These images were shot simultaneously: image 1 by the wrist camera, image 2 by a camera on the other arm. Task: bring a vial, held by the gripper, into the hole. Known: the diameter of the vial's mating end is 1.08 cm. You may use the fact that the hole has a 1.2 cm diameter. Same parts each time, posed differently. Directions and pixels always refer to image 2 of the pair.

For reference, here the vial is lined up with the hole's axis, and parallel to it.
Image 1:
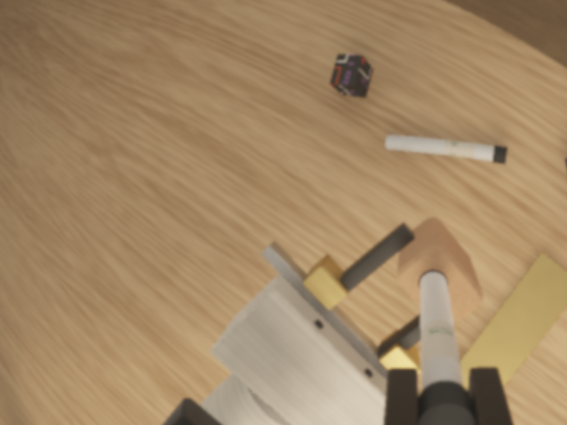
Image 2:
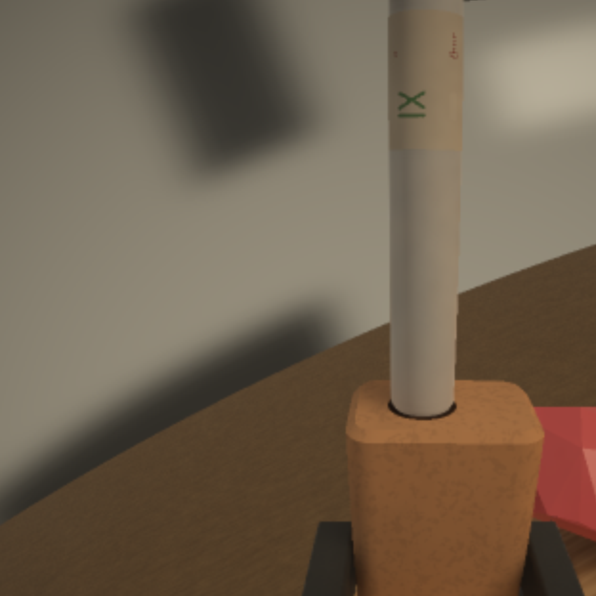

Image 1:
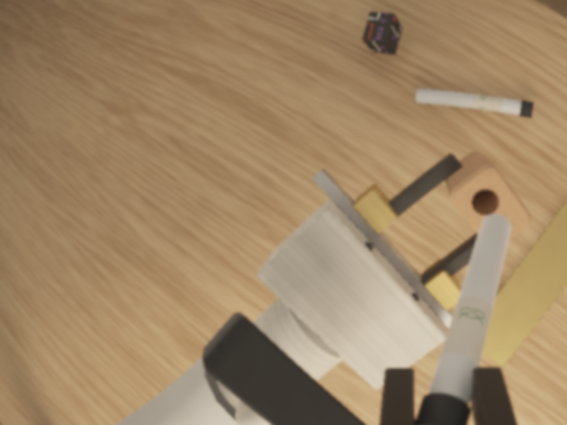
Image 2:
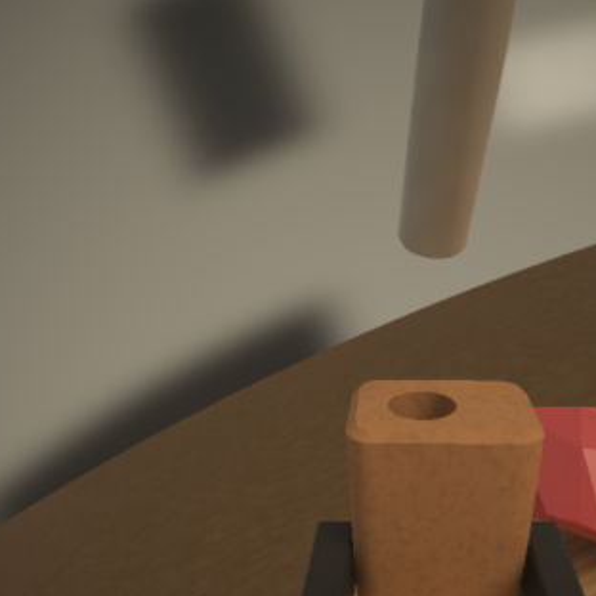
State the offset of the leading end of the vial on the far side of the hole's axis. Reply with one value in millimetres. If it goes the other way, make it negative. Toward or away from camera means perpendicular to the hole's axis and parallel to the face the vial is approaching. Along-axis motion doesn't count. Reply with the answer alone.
-1
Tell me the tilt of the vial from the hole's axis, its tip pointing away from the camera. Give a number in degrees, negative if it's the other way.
+26
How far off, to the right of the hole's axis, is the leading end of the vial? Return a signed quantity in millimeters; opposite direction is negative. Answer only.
+1

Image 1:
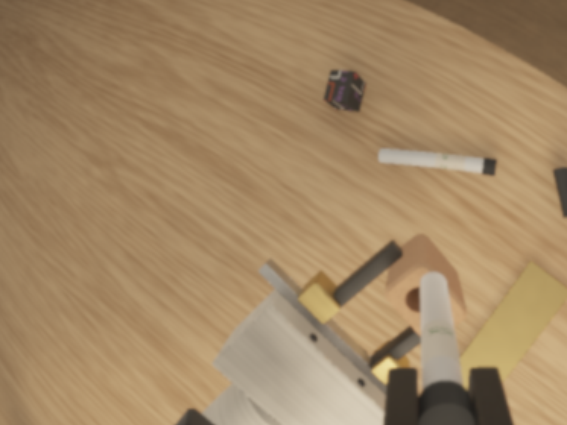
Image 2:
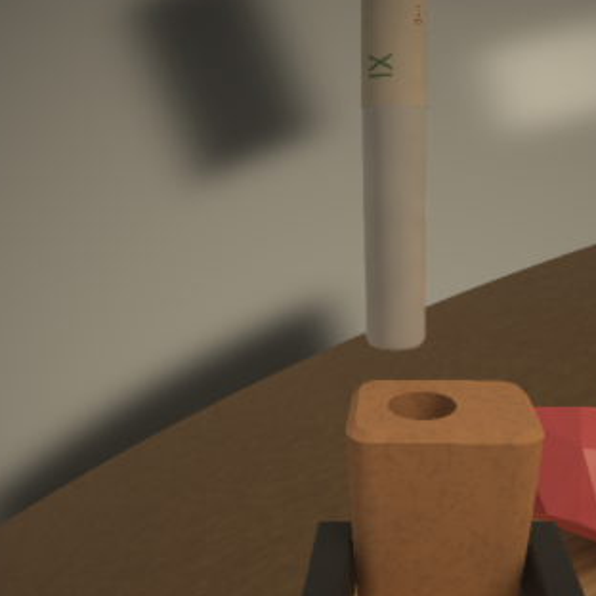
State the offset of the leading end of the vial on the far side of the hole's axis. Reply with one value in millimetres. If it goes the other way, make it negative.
+11
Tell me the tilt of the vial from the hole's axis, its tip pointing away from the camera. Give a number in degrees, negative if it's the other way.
0
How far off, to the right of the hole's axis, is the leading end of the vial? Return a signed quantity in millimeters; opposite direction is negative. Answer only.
-5

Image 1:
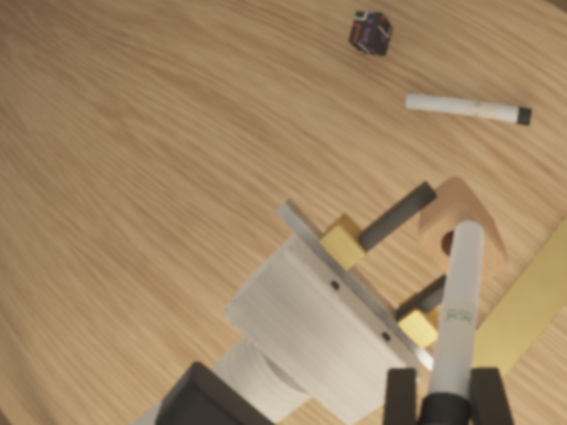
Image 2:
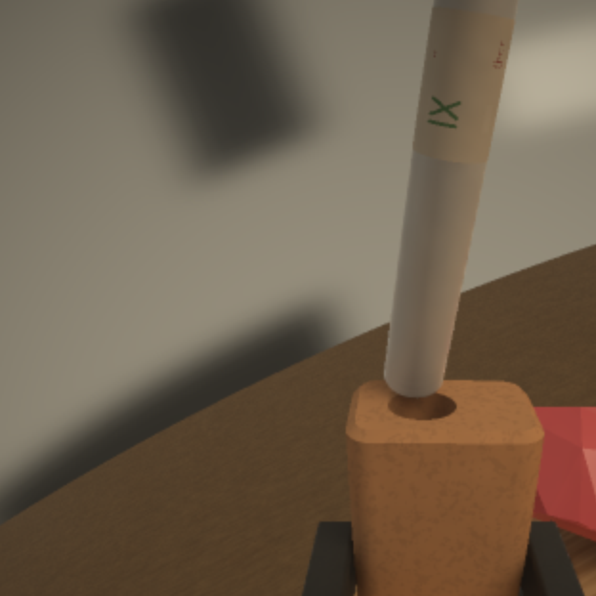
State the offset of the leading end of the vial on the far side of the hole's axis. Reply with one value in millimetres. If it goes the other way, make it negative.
+7
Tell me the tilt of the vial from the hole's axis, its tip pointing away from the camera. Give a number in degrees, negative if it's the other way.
+15
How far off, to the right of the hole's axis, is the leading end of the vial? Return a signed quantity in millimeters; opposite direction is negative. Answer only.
-2

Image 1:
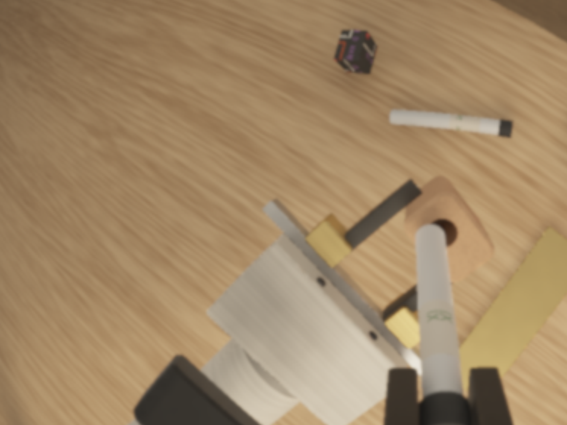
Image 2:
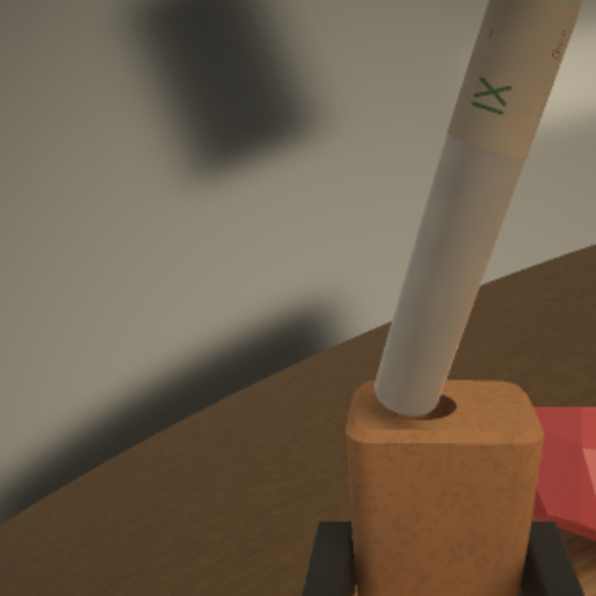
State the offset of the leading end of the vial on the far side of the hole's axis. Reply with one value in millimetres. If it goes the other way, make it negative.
-4
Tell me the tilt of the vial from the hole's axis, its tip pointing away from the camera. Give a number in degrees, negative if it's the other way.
+10
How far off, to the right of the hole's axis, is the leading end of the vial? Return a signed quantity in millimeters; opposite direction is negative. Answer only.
-3
